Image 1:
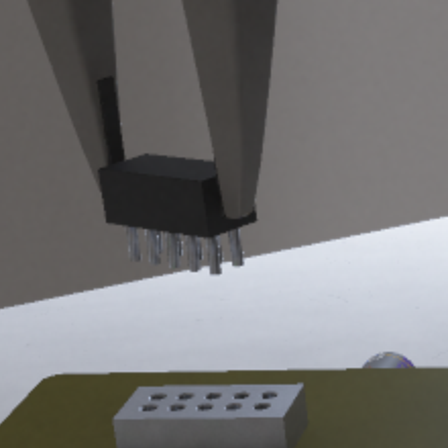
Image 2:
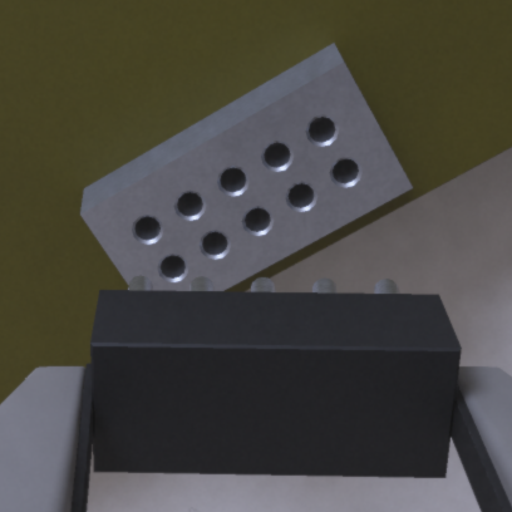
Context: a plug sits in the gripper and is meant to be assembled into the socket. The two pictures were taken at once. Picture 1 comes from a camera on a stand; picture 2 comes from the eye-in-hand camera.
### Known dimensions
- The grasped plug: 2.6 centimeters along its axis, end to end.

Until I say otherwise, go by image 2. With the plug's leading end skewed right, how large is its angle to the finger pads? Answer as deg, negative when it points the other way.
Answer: 2

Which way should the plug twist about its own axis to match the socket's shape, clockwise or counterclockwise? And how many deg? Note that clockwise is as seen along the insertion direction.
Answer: 31 degrees counterclockwise

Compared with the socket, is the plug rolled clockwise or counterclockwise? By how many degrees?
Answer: 31 degrees clockwise

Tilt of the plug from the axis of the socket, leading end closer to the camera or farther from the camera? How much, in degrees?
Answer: 1 degree farther

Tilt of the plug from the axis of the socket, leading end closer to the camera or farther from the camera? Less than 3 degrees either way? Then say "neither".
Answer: neither

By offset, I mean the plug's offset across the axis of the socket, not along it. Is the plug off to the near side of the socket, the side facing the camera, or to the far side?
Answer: far

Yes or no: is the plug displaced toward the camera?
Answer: No

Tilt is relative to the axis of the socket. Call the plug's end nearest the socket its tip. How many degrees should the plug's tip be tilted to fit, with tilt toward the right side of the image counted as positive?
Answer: -2°

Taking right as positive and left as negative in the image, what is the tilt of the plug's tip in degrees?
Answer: 2°

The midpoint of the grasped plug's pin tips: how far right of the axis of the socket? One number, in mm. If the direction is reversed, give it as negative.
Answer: -0.6

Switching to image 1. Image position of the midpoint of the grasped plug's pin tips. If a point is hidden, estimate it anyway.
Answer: (186, 262)

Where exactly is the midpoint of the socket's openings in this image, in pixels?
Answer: (209, 401)

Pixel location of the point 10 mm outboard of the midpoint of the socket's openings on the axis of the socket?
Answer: (204, 366)

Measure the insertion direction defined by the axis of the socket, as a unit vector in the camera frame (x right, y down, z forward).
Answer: [0.11, 0.91, 0.41]

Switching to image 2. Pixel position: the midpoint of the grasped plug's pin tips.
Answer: (261, 315)

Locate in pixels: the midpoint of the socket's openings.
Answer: (245, 201)

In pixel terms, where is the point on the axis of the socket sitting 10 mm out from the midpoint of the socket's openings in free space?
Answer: (250, 224)

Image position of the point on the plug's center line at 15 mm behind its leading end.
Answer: (267, 369)

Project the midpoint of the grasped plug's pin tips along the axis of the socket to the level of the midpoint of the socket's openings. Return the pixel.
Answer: (242, 206)

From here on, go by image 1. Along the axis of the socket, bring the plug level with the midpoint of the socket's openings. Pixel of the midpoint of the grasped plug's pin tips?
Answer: (205, 402)

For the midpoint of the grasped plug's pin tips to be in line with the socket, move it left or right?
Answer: right

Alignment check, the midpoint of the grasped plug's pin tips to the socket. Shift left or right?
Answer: right

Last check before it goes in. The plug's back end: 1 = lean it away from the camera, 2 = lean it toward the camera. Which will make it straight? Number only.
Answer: 2

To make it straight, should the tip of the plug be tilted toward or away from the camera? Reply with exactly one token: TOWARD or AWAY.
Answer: AWAY
